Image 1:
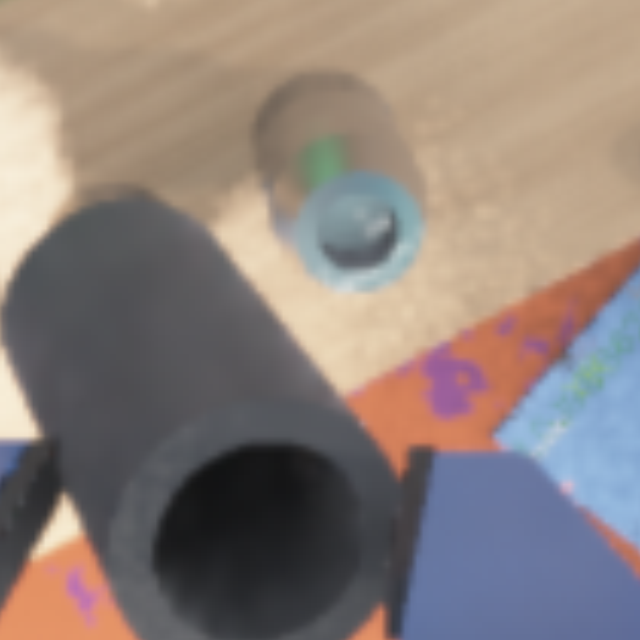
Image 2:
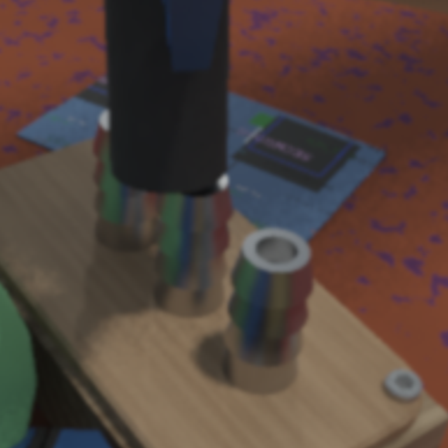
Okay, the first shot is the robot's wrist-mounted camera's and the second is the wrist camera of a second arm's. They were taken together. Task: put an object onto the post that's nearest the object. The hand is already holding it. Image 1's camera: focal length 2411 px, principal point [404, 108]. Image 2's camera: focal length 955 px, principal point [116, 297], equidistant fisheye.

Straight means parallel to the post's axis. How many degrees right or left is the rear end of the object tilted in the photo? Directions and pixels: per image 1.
10° right.
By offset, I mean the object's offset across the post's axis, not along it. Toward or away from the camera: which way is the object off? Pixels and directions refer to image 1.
Toward the camera
